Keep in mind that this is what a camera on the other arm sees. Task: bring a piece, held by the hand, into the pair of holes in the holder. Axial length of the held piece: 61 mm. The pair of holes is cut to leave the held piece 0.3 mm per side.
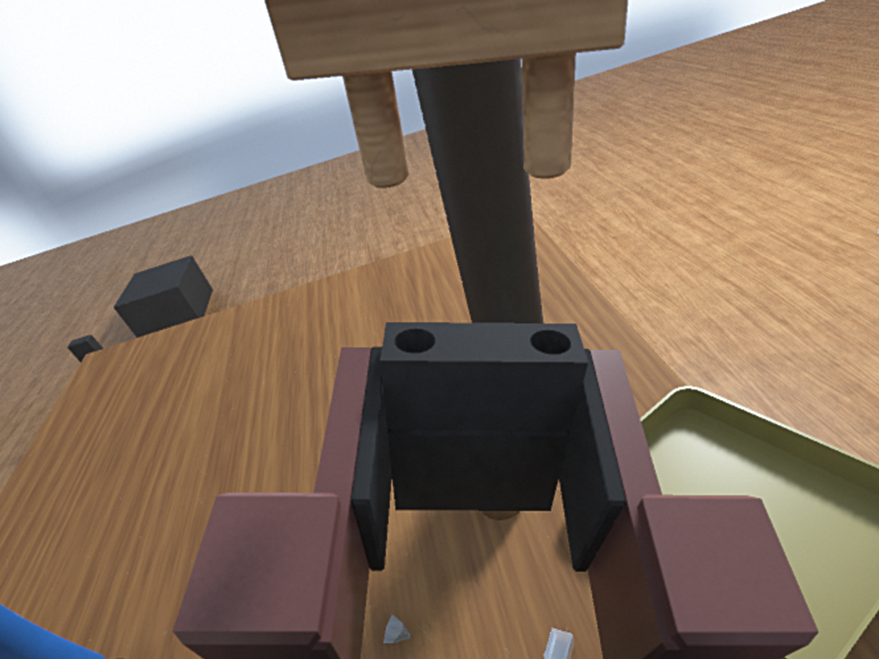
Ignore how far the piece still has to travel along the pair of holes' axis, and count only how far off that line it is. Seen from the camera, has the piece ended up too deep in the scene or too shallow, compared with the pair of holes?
Too deep
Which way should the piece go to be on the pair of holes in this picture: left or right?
right
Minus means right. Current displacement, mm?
3.6 mm
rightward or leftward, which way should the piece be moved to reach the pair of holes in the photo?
rightward
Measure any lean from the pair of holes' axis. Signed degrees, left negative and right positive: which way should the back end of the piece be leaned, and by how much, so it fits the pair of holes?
+8°
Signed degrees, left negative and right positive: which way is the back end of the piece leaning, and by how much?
-8°
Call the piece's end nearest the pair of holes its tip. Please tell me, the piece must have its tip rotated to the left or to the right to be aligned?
To the left.
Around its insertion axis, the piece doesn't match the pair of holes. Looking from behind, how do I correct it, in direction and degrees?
Counter-clockwise by 9°
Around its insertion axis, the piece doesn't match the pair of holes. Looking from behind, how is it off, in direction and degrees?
Clockwise by 9°
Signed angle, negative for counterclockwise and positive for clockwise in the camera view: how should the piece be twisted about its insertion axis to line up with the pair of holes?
-9°
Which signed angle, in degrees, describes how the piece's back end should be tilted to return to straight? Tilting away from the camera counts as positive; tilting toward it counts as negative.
+2°
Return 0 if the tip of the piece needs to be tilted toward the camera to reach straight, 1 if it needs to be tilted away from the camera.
0
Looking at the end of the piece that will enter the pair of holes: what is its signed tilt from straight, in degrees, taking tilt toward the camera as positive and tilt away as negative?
-2°
